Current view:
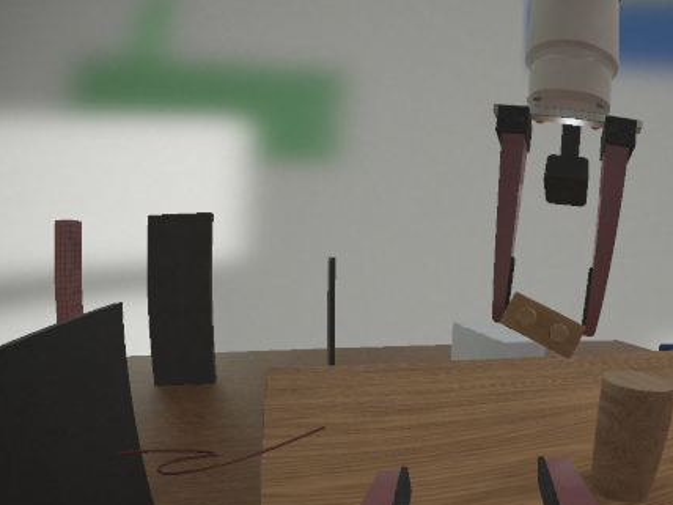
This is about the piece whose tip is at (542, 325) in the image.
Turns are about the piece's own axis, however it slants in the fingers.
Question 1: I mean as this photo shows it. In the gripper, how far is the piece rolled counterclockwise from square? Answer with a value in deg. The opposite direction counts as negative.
-19
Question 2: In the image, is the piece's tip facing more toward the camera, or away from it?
Toward
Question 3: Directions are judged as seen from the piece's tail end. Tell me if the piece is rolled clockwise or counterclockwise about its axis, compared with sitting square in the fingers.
Counterclockwise
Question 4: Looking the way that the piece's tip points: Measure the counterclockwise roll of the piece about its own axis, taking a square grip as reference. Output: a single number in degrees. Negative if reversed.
19
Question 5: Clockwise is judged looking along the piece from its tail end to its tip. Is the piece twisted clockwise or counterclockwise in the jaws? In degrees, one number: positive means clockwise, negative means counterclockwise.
-19
